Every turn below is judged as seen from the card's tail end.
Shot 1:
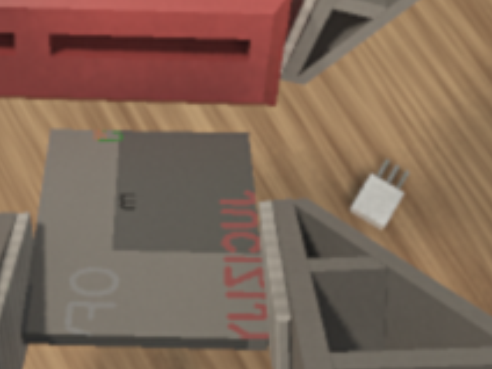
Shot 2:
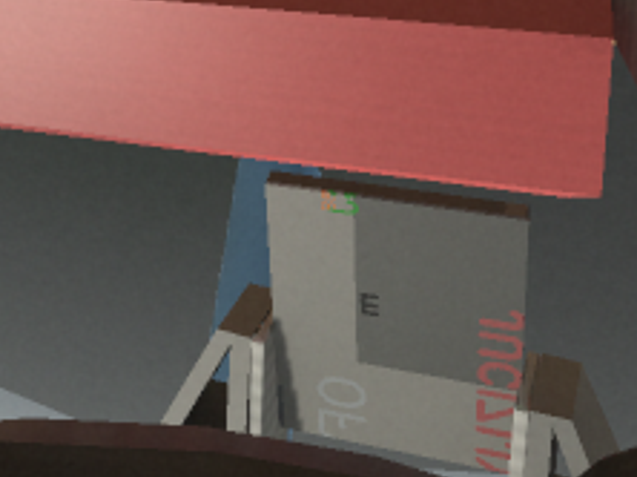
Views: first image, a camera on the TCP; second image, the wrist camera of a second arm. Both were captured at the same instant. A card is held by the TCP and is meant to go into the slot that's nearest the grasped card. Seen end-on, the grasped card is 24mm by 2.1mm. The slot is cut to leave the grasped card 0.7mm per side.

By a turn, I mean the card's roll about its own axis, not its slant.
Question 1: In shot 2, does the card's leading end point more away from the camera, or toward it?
Toward
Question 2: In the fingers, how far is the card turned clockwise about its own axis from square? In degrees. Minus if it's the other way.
5.4
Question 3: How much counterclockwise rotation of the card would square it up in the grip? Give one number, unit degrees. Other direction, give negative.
5.4
